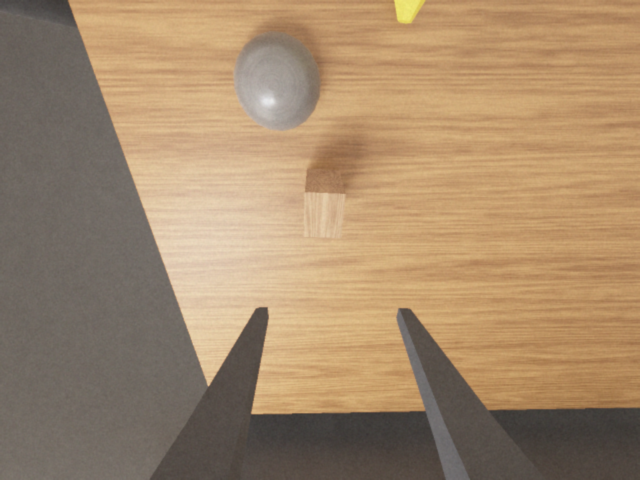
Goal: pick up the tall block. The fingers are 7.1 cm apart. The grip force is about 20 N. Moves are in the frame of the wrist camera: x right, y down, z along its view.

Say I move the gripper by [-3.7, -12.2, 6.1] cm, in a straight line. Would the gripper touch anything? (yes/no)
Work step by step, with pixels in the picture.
Path of the gripper's tip: [333, 312] to [281, 134]
Height above the table: 14.8 cm to 3.2 cm
Nothing is in the way.
Answer: no
